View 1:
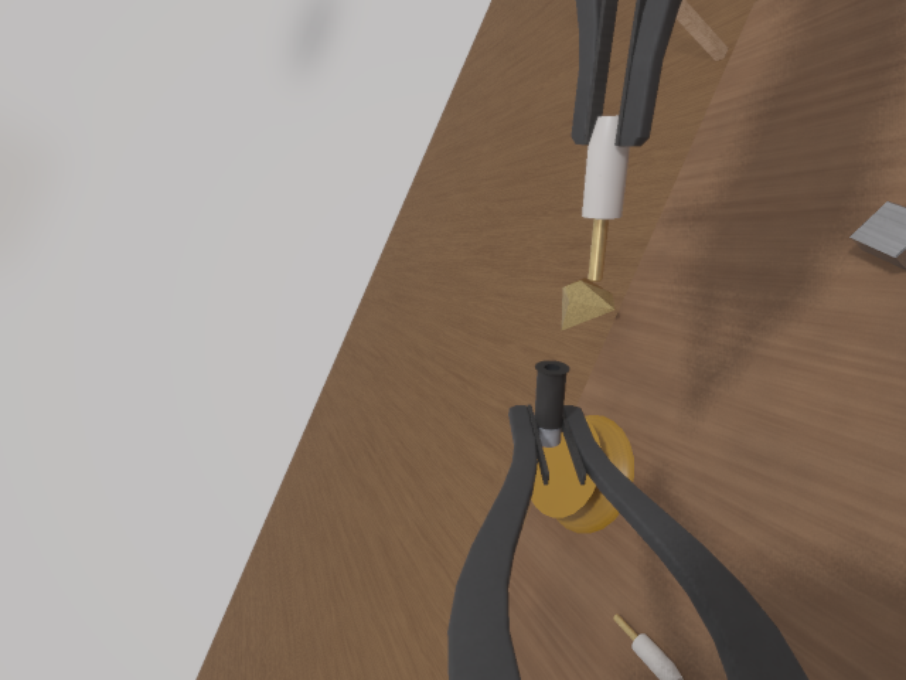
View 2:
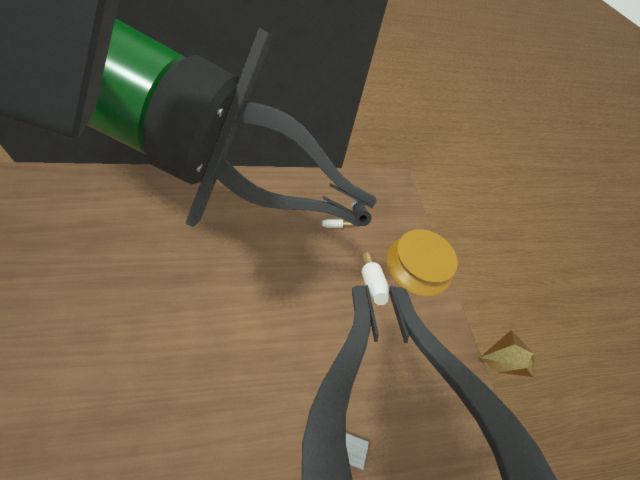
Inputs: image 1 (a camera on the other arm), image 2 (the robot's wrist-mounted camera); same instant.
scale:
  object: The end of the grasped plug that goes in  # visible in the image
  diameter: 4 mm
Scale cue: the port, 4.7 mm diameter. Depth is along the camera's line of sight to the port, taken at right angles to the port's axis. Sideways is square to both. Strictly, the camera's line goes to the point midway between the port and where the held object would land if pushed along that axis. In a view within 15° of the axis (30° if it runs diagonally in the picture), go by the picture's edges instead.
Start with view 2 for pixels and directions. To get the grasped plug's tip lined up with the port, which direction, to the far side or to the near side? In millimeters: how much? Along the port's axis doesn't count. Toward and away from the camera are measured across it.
11 mm to the near side

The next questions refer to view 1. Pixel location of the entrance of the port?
[552, 367]

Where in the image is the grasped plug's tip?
[595, 280]

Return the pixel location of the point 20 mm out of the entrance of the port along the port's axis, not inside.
[556, 303]

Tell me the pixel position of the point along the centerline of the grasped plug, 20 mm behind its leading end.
[602, 208]

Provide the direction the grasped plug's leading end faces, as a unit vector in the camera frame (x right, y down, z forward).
[0.01, 0.93, 0.37]

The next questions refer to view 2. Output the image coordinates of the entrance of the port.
[363, 218]

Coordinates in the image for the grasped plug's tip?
[366, 254]

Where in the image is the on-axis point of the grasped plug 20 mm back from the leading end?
[372, 273]

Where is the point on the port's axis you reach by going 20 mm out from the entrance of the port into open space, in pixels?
[368, 231]

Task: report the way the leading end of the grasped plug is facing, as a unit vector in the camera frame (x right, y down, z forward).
[-0.04, -0.43, 0.90]

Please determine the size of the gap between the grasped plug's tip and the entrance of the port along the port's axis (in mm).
25

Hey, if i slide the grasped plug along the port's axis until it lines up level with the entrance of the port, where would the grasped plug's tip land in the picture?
[359, 236]

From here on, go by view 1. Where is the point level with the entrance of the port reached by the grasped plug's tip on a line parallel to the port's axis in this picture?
[586, 361]

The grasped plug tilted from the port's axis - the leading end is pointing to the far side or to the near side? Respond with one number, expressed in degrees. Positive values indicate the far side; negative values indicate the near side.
0
